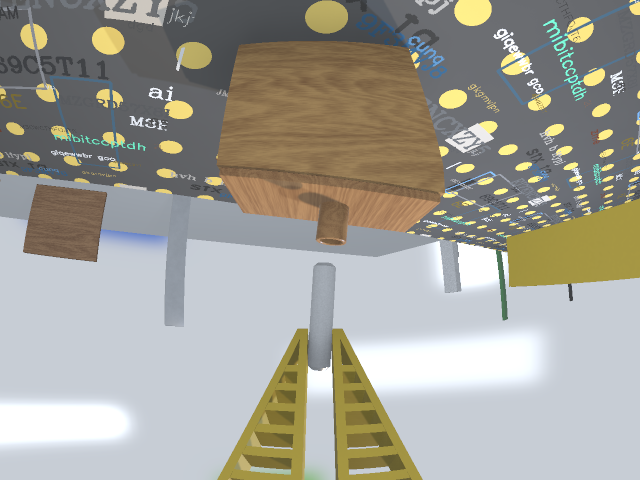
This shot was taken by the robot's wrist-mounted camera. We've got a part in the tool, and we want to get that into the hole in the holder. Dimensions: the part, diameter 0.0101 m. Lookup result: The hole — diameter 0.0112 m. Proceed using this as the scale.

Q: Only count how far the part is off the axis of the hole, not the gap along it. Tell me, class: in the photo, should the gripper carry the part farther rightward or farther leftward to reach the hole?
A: It should carry it farther rightward.
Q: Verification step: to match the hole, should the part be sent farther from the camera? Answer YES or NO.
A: YES
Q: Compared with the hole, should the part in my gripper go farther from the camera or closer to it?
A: It should go farther from the camera.
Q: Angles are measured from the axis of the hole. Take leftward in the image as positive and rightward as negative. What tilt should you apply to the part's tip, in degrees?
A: -3°
